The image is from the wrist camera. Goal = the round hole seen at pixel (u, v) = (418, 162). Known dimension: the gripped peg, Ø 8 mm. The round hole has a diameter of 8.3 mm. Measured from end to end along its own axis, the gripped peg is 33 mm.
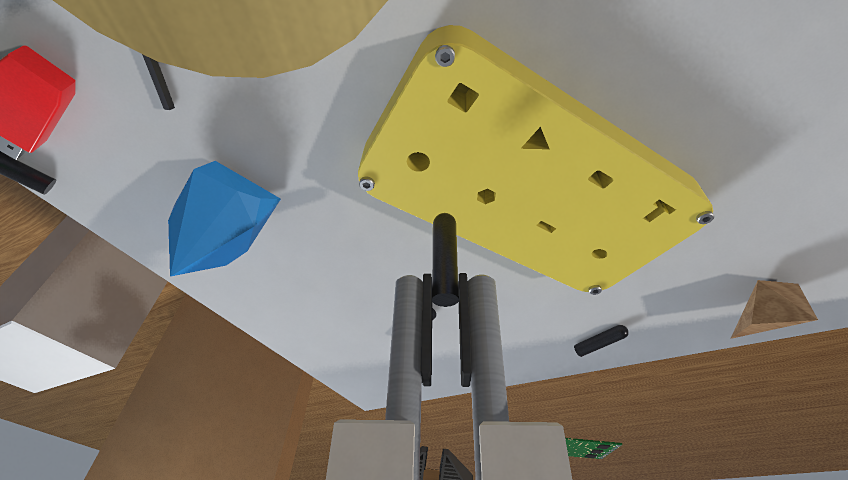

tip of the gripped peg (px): (444, 215)
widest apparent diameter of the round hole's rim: 23 px
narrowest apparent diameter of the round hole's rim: 19 px
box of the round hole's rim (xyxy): [406, 152, 429, 171]
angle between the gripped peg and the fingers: 0°
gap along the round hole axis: 16 mm
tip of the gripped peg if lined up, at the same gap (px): (415, 190)
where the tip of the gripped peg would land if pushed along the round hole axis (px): (444, 186)
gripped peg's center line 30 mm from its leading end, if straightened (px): (443, 284)
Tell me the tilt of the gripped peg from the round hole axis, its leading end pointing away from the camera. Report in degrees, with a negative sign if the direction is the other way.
-6
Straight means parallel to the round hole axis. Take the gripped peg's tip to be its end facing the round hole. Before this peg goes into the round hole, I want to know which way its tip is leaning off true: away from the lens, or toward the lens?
Toward the lens
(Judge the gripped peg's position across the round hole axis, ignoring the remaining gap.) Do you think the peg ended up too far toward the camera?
No
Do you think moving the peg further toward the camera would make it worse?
No
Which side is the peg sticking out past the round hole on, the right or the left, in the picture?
right
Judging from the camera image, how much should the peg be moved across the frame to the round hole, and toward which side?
10 mm toward the left
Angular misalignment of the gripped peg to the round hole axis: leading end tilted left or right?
left
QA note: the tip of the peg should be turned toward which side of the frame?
Right
